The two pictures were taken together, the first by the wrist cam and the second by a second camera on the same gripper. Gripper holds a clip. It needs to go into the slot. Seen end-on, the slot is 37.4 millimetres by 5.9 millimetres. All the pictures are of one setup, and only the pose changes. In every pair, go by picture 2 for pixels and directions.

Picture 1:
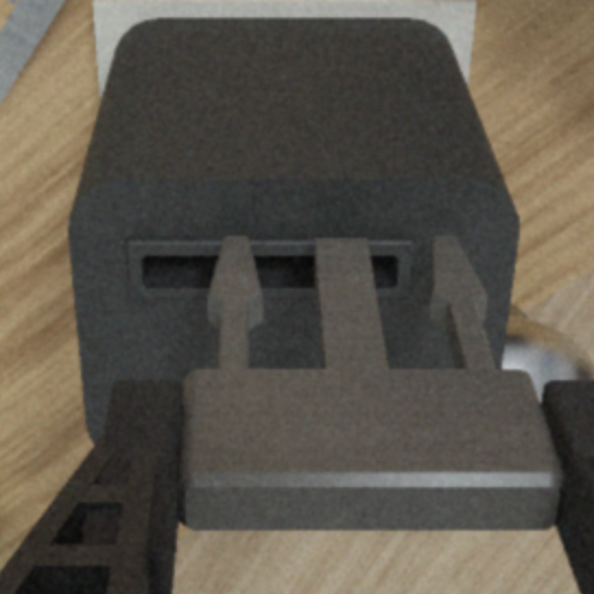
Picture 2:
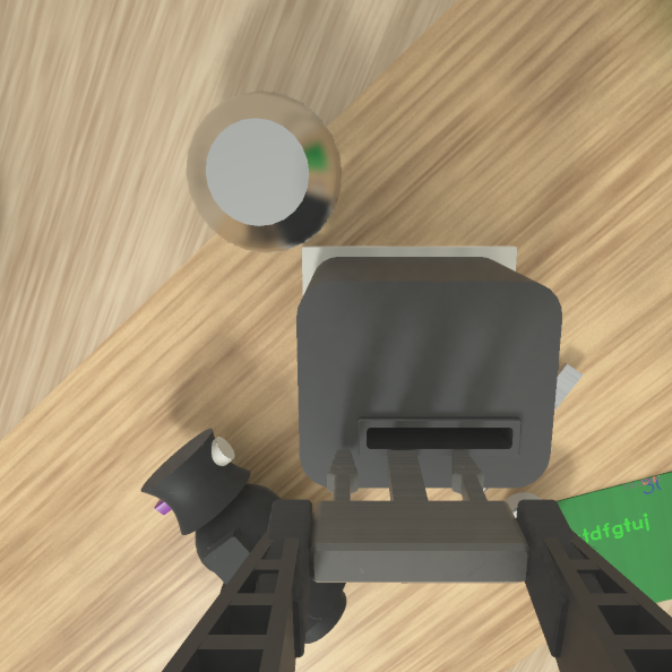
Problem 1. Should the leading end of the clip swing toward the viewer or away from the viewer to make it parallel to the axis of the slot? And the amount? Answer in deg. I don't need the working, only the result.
0 deg
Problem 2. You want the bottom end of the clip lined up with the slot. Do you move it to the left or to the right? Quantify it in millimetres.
Right, 10.8 mm
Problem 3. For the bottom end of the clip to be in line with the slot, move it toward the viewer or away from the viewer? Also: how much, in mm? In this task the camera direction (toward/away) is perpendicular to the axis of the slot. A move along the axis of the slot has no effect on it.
Toward, 2.1 mm
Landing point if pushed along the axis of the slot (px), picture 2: (400,456)

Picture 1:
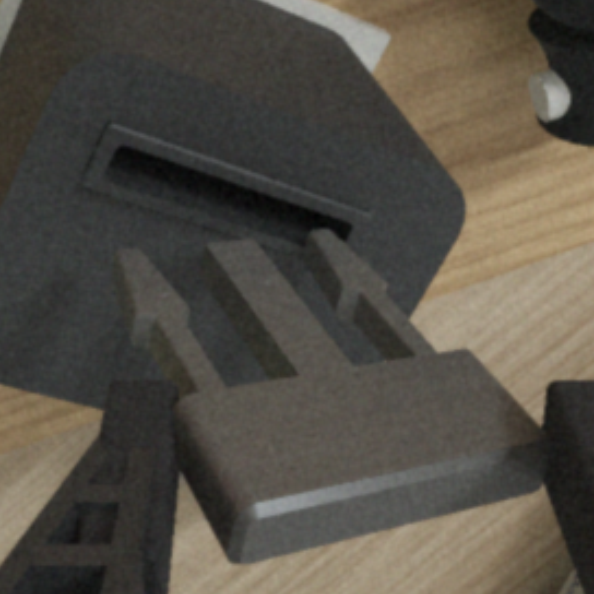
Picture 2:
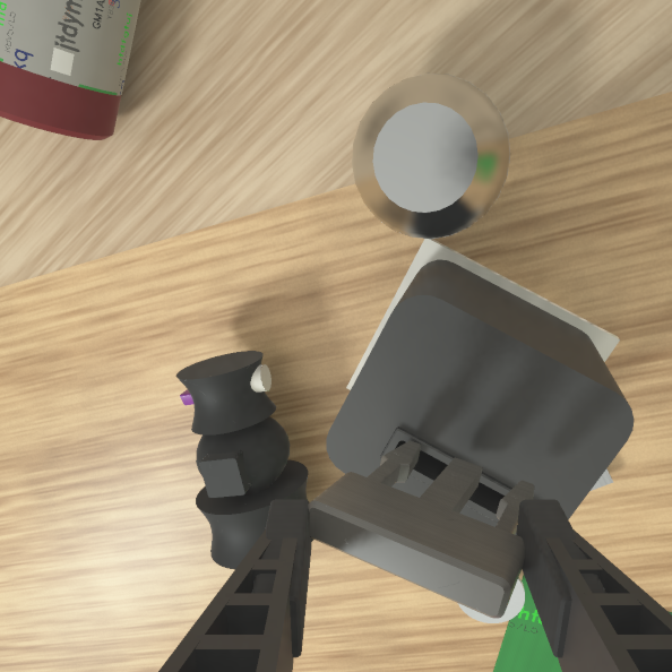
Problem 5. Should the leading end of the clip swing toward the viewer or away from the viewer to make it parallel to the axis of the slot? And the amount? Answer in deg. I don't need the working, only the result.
Toward, 5 deg
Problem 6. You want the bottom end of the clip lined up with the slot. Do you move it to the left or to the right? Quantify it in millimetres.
Left, 1.9 mm
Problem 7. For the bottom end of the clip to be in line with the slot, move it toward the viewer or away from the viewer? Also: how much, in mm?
Away, 5.7 mm
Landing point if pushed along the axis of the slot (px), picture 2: (467,463)

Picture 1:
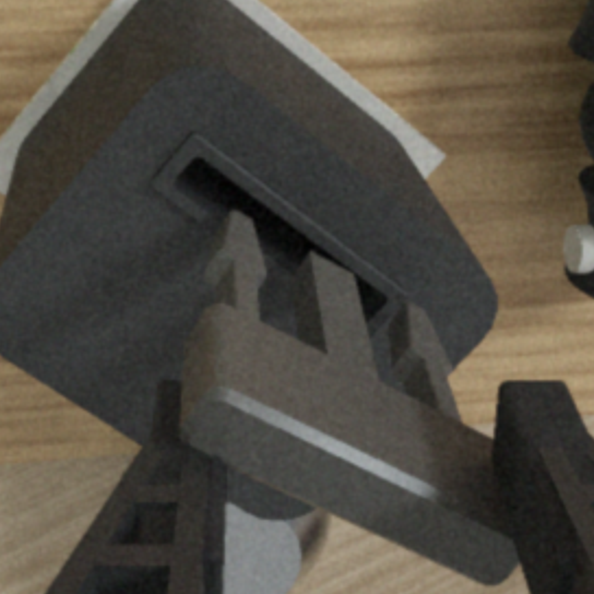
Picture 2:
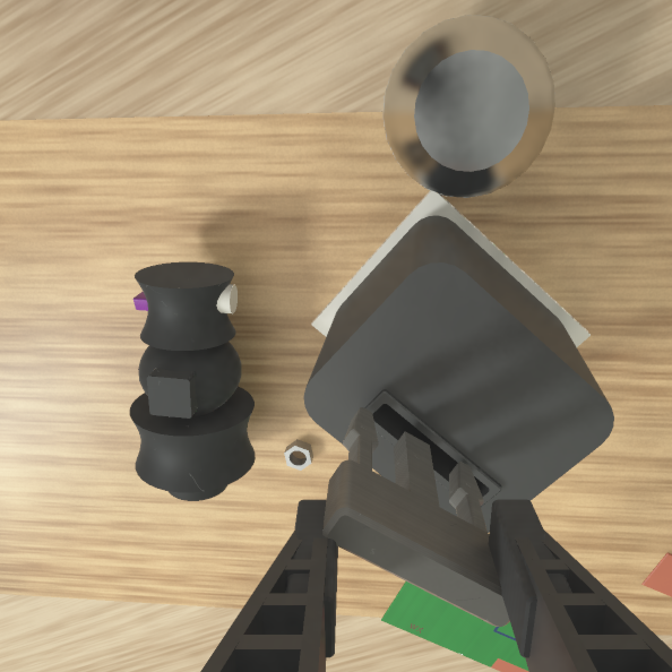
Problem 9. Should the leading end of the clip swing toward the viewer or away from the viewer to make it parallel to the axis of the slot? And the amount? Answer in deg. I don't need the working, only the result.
Toward, 1 deg
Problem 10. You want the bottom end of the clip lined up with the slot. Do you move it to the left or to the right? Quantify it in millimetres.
Right, 5.1 mm
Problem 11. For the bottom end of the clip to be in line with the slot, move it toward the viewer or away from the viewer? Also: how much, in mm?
Away, 4.2 mm
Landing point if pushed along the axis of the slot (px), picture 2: (411,439)

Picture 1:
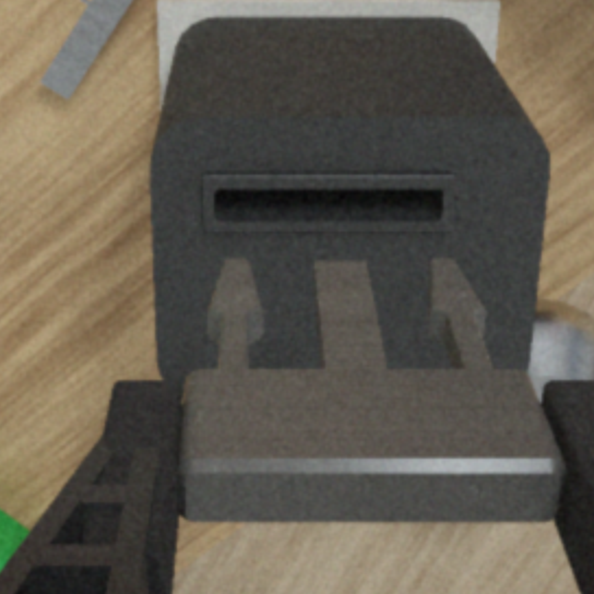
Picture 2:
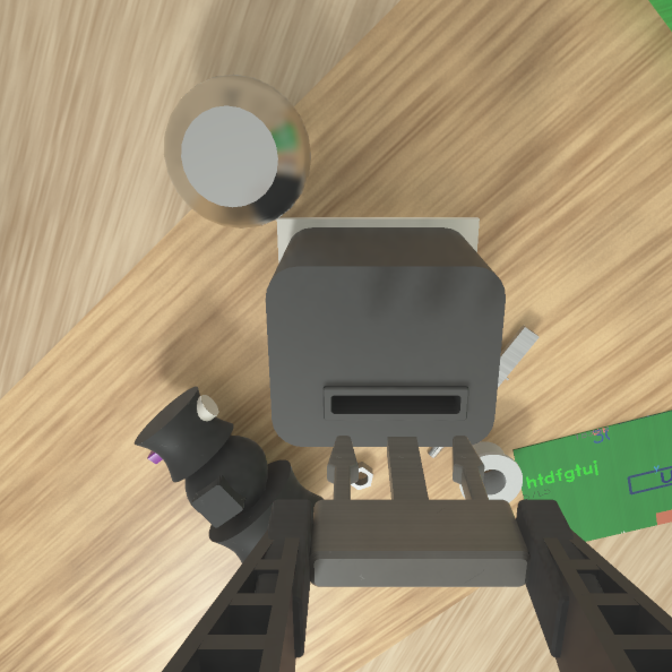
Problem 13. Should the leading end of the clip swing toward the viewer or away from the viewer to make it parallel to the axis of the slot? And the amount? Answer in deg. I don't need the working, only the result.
0 deg
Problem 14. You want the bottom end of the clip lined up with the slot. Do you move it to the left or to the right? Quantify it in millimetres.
0.0 mm
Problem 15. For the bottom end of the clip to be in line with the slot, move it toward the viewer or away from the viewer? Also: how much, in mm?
0.0 mm
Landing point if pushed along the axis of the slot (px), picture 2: (395,404)
